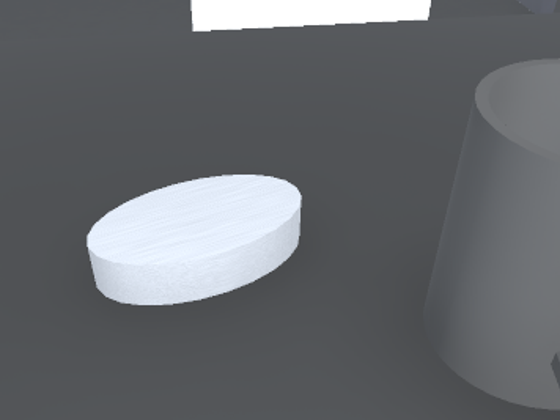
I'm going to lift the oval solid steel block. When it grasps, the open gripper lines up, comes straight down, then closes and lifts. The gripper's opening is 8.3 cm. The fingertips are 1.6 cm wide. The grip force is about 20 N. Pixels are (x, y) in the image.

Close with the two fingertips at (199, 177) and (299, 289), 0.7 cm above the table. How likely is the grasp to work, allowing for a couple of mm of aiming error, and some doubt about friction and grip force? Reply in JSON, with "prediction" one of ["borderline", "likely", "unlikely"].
{"prediction": "likely"}
